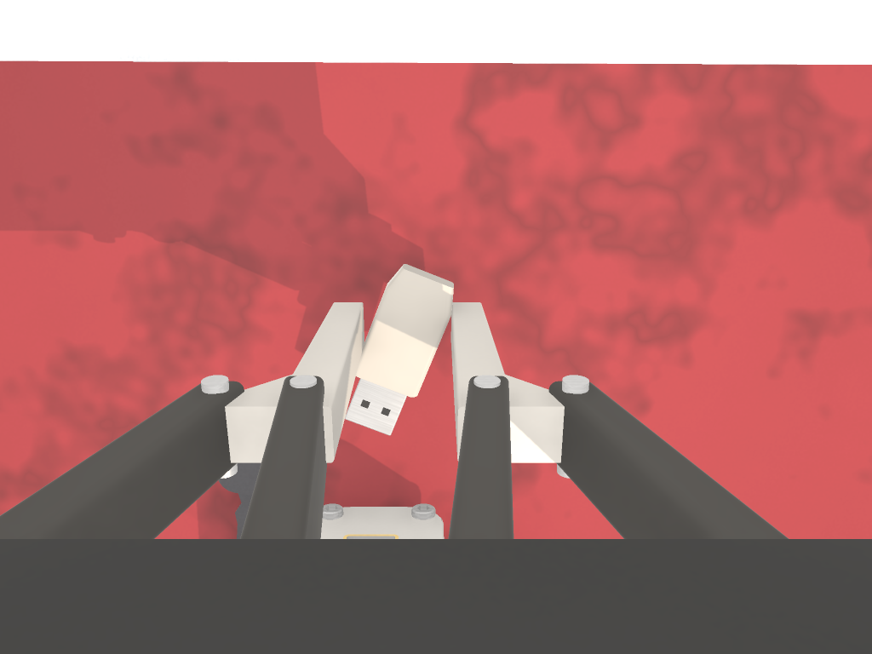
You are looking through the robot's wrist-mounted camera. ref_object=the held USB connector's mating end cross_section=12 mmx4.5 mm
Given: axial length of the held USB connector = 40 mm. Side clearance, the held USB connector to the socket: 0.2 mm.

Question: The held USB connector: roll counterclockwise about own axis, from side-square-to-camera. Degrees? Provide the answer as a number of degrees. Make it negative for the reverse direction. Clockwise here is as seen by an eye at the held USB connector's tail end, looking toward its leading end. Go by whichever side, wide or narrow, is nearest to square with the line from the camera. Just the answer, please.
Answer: 3

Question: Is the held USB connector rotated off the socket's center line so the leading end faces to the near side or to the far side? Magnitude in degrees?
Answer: far side, 9°
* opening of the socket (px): (370, 540)
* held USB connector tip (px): (368, 424)
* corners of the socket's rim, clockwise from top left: (347, 536), (395, 536), (394, 545), (344, 545)
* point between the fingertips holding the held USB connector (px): (407, 323)
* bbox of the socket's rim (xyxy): [344, 536, 395, 545]
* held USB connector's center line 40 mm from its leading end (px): (427, 277)
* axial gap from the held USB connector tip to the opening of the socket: 30.9 mm
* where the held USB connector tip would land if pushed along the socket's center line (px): (370, 540)
